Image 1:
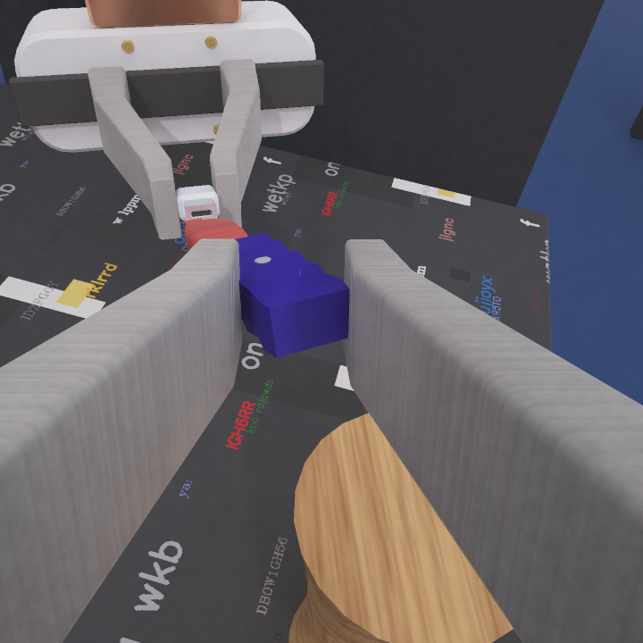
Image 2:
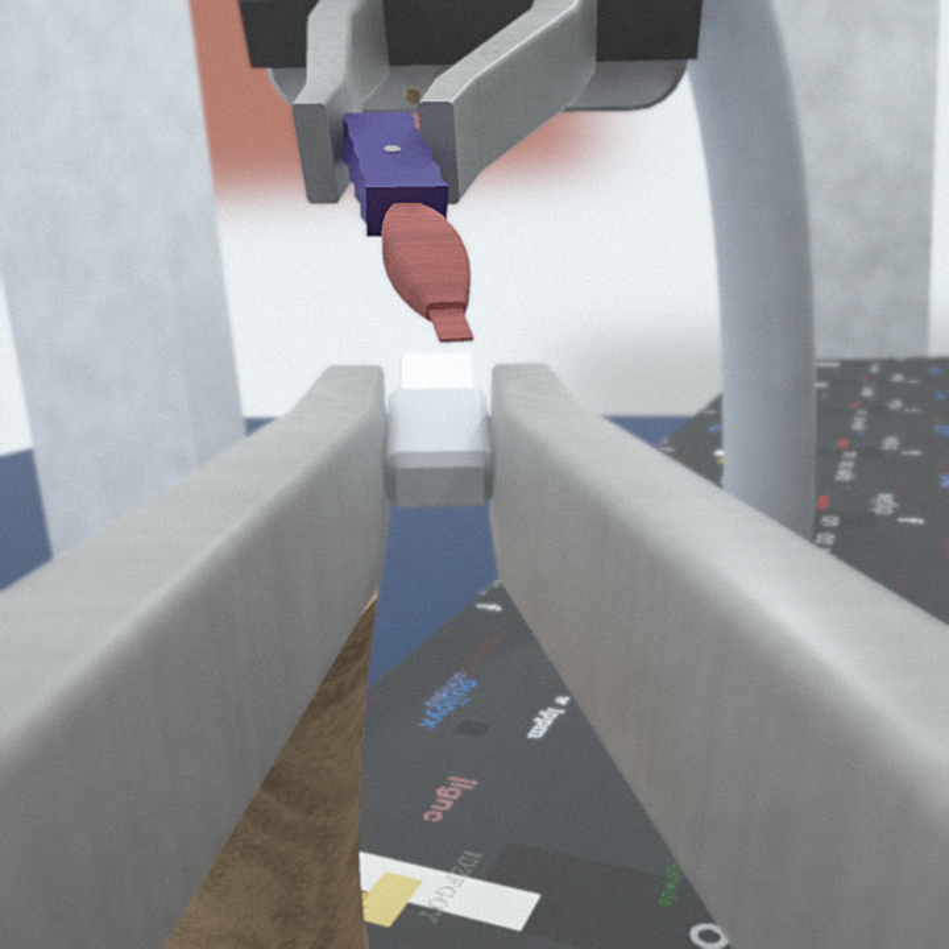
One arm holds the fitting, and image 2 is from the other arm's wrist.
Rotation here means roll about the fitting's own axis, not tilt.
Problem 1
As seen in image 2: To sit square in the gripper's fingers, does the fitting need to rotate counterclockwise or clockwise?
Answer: counterclockwise

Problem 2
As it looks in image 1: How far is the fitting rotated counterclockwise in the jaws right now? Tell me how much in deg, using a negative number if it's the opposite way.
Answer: 7

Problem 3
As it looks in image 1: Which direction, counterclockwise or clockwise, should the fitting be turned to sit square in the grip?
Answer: clockwise
